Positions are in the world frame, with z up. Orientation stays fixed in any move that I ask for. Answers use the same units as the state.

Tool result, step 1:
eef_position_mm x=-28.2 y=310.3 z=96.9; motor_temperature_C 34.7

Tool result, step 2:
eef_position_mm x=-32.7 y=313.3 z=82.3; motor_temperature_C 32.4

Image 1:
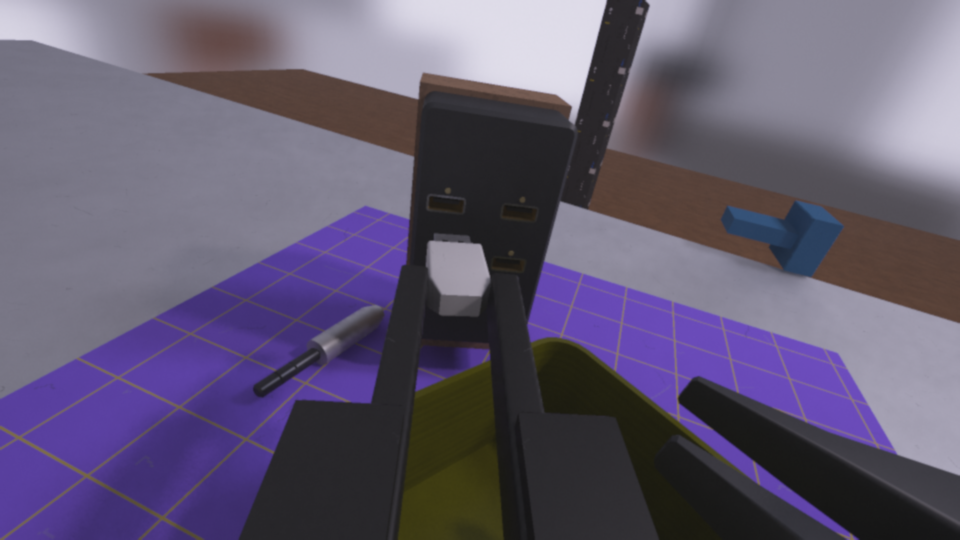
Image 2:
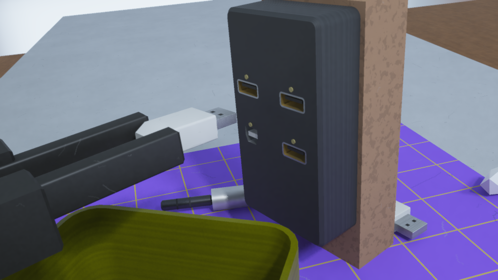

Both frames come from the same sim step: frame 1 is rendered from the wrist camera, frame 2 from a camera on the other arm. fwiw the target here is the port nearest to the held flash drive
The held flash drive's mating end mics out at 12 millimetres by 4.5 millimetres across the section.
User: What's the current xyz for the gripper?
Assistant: x=-32.7 y=313.3 z=82.3
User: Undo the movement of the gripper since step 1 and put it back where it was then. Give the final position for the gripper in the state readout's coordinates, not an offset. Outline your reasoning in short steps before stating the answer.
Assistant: Now at x=-32.7 y=313.3 z=82.3
Move by x=4.5 y=-3.0 z=14.6
x: -32.7 + 4.5 = -28.2
y: 313.3 - 3.0 = 310.3
z: 82.3 + 14.6 = 96.9
Answer: x=-28.2 y=310.3 z=96.9
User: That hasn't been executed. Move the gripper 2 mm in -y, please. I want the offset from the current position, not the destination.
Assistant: x=0.0 y=-2.0 z=0.0
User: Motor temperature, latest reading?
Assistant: 32.4 C
